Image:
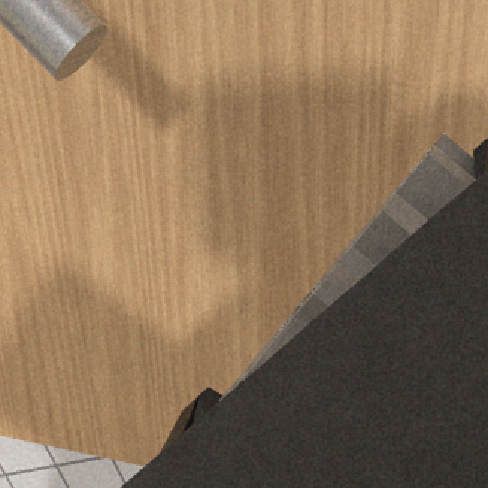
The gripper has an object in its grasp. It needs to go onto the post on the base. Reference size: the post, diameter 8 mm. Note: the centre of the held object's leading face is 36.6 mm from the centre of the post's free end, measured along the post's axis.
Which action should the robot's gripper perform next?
Tilt the object's rear end 6° to the left and 3° further from the camera, pivoting on its leading end. Shift the object 2.1 mm to the right and 0.8 mm nearer to the camera. Then push it straight on.
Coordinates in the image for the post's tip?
(81, 53)
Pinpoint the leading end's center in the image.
(299, 306)
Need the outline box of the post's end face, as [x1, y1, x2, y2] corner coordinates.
[54, 25, 106, 80]
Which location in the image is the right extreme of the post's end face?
(106, 26)
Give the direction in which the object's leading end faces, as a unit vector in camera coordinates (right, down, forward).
[-0.77, -0.64, -0.04]
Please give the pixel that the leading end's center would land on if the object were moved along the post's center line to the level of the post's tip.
(69, 68)
